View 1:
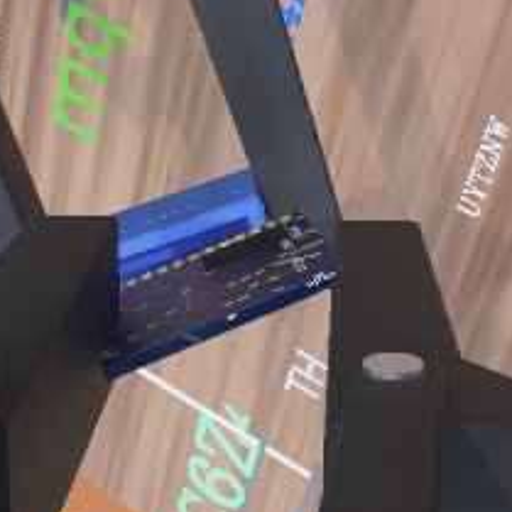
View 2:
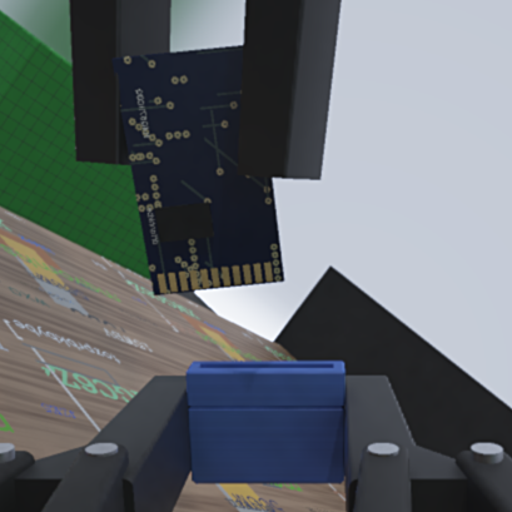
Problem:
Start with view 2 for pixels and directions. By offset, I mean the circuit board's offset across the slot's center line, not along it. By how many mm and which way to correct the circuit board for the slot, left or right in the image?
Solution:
8.5 mm right

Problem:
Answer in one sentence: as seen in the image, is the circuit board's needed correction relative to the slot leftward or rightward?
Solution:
Its needed correction is rightward.

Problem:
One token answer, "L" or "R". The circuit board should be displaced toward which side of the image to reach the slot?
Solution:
R

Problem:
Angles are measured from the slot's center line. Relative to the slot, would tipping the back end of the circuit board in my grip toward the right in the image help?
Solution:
Yes

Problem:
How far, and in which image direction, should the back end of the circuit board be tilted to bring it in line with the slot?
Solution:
5.8° to the right

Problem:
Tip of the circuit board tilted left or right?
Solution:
Right

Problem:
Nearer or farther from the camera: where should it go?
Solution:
farther

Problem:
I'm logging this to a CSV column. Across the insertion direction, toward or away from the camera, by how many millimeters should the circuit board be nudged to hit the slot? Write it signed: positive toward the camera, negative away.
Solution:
-0.8

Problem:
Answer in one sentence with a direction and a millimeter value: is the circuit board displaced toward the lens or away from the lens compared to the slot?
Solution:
It is displaced 0.8 mm toward the lens.

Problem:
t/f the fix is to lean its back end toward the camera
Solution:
false

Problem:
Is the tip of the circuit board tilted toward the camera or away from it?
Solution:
away
